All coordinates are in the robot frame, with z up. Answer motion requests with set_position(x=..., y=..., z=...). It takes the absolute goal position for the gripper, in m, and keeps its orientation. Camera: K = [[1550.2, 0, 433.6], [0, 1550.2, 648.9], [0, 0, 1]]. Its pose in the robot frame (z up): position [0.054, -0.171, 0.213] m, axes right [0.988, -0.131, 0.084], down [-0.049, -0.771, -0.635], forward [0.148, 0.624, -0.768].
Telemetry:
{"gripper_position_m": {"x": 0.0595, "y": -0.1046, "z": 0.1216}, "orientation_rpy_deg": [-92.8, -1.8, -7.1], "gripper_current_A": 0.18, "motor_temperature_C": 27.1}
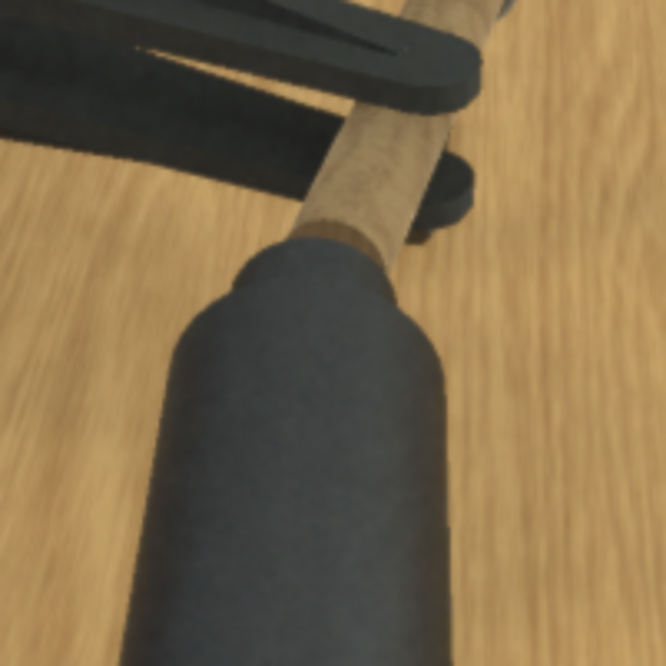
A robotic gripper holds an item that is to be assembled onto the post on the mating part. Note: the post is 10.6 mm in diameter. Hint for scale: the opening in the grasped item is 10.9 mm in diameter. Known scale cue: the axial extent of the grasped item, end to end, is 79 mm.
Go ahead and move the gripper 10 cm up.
set_position(x=0.0595, y=-0.1046, z=0.2216)
